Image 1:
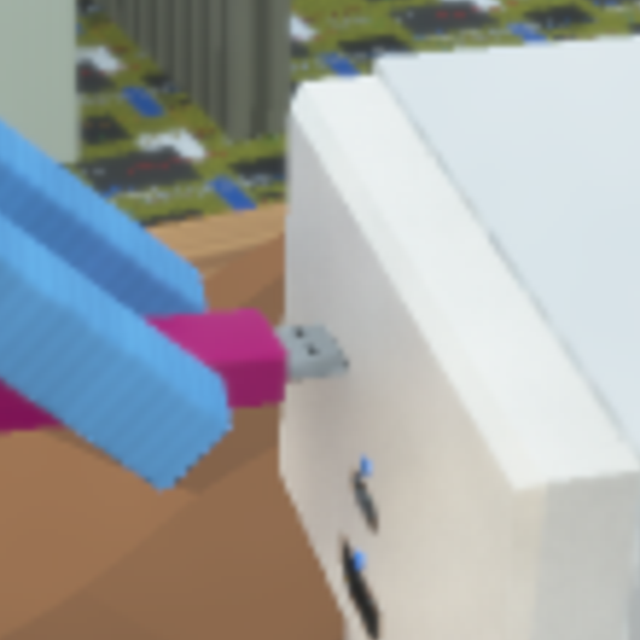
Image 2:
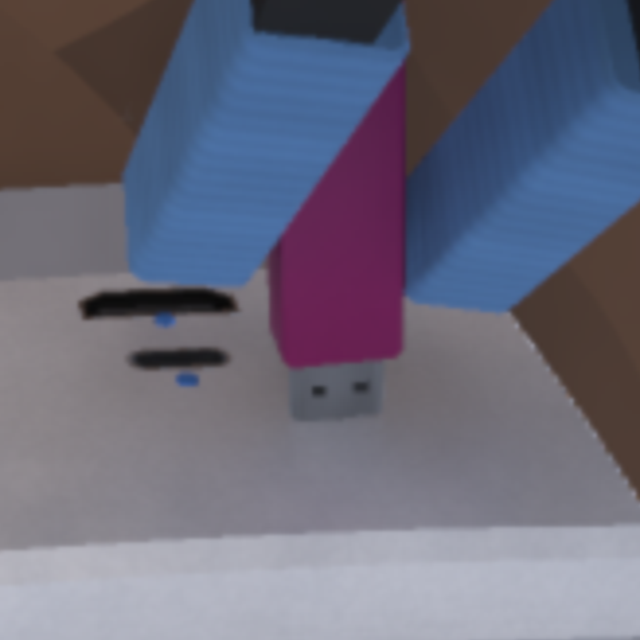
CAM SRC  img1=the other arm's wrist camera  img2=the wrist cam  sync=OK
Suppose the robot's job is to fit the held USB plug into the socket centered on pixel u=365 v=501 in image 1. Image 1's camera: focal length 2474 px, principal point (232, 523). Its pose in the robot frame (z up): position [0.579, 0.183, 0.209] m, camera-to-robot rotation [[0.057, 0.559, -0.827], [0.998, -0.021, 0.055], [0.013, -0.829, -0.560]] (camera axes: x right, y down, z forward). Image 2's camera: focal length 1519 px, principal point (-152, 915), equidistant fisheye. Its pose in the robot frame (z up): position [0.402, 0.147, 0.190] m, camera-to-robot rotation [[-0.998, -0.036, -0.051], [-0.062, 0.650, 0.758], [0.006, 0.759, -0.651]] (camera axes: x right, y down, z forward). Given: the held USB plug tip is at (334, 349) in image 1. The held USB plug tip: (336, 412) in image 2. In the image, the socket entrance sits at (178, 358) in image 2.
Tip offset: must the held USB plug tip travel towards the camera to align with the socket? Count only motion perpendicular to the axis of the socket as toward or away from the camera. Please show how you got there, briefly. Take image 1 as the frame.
Image 1: tip at (334, 349), socket at (365, 501)
Image 2: tip at (336, 412), socket at (178, 358)
Let g be the gap along the axis, d the offset away from image 1's camera, and s the offset downward in image 1
s ≈ -16.1 mm
In image 1 it looks 1.3 mm out along the axis: 0.97 g + 0.25 d + 0.01 s = 1.3
In image 2 it looks 13.8 mm across the axis (right is positive): 0.72 d - 0.69 s = 13.8
Solving: g = 0.5 mm, d = 3.7 mm
So: yes
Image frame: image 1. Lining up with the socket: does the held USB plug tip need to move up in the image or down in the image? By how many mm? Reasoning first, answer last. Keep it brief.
Tip at (334, 349), socket at (365, 501)
Gap along the axis ≈ 0.6 mm
Pushed straight in, it lands at (339, 348)
Its miss has a component of 154.7 px up in the image
Scale that way ≈ 9.63 px/mm
Offset = 154.7 / 9.63 = 16.1 mm
So: 16.1 mm down
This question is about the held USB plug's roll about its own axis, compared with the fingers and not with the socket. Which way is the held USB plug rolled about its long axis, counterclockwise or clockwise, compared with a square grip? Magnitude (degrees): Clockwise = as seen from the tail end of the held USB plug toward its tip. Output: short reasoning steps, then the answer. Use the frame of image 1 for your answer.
Across its tip, its midline runs from (332, 359) to (335, 338)
Square in the fingers, that would run from (333, 359) to (335, 338)
So it's rolled about 1° clockwise
So: 1° clockwise
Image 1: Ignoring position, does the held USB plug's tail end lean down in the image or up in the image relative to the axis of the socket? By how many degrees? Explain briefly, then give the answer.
Tip at (334, 349)
10 mm back along its center line: (244, 357)
If it were straight, that would be at (241, 358)
The difference has a component of 0.3 px up in the image
At about 9.68 px/mm, that's 0.3 / 9.68 = 0.0 mm
Its tail end leans asin(0.0 / 10) = 0° that way
So: 0°
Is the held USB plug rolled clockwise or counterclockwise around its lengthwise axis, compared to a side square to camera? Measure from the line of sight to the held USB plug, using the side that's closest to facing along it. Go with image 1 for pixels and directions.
clockwise
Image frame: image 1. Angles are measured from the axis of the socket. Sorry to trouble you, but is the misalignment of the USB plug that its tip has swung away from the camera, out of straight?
Yes
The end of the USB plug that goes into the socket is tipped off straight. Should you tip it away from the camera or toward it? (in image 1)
toward
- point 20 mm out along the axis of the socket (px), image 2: (181, 157)
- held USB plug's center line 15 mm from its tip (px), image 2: (335, 263)
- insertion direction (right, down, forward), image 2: [0.11, 0.65, 0.76]
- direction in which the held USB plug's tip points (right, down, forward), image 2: [0.21, 0.58, 0.79]
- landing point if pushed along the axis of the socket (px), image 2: (336, 417)
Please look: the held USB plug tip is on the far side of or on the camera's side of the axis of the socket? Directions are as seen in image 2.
camera's side
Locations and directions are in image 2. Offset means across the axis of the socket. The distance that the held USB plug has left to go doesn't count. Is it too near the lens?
Yes
